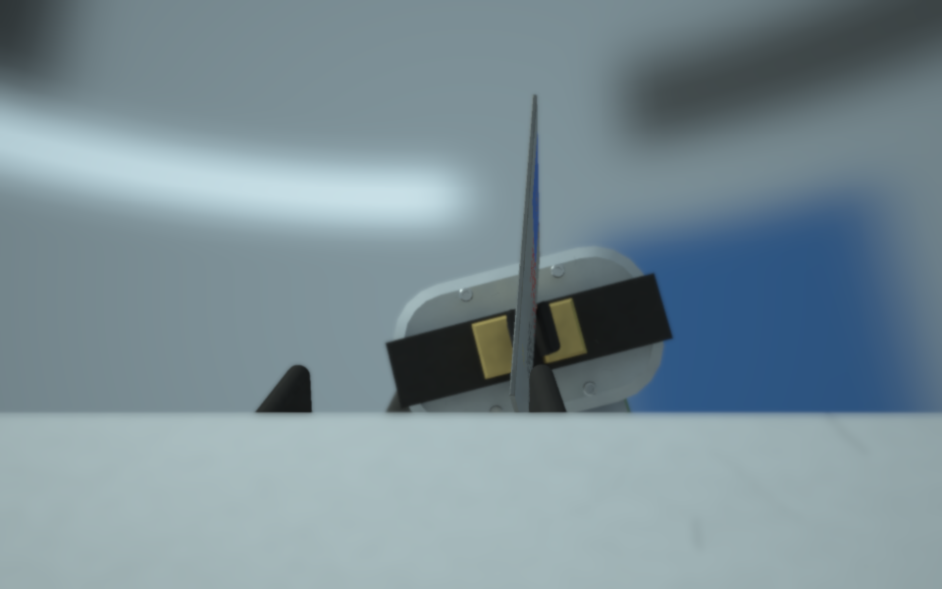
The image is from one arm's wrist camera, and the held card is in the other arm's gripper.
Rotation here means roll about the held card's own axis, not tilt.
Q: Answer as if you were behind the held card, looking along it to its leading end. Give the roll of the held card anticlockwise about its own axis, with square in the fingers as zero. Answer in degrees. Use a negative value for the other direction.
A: 19
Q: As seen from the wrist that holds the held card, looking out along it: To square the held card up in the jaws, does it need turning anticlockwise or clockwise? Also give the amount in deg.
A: clockwise, 19°
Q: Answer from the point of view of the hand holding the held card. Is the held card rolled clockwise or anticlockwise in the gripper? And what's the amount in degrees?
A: anticlockwise, 19°
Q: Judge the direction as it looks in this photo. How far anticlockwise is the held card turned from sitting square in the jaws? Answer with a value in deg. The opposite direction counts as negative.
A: -19
